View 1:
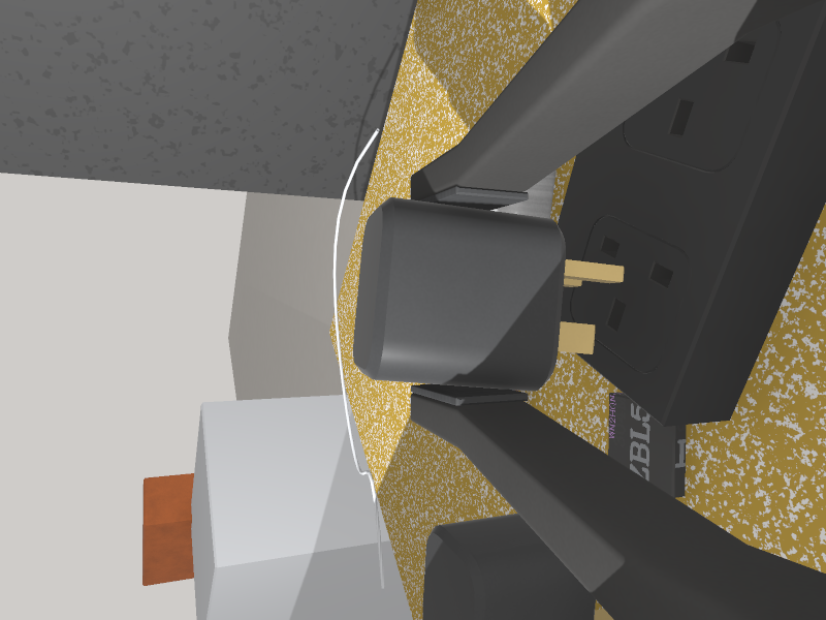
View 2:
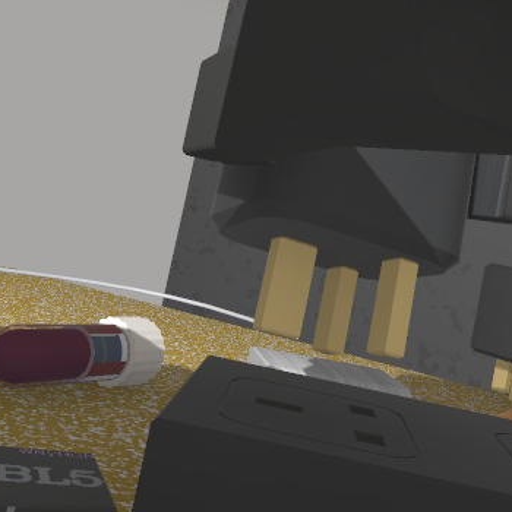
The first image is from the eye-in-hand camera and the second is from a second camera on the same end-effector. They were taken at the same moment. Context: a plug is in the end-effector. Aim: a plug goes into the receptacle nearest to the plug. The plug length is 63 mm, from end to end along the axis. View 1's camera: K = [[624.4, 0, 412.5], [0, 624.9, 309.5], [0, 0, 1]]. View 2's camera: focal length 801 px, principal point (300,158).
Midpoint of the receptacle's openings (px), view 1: (623,291)
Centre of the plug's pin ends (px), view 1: (593,312)
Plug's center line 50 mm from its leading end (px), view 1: (416,294)
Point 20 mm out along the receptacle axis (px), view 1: (566,290)
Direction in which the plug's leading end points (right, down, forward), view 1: [0.97, 0.09, 0.21]
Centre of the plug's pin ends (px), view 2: (310,343)
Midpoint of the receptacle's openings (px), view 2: (317,413)
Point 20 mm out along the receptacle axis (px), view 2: (337,310)
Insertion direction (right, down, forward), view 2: [-0.20, 0.98, -0.09]
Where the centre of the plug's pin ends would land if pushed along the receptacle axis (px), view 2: (296,415)
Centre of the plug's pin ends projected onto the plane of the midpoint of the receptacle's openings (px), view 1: (631,312)
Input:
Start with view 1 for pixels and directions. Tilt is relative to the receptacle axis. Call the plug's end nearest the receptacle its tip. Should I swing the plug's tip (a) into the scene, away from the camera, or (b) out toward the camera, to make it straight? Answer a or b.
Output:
a
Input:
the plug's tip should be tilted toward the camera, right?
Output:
no
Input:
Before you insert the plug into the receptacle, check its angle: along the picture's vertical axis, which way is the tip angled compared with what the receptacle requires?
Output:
Down
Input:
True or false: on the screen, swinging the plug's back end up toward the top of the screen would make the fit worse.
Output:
True
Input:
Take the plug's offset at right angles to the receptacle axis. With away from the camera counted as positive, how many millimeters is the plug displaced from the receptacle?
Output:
-3.6 mm
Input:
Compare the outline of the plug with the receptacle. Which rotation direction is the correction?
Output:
Clockwise
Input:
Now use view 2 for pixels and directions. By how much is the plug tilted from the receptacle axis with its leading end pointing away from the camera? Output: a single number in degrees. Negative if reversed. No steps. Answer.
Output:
-12
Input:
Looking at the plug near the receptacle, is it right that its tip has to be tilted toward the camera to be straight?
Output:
No
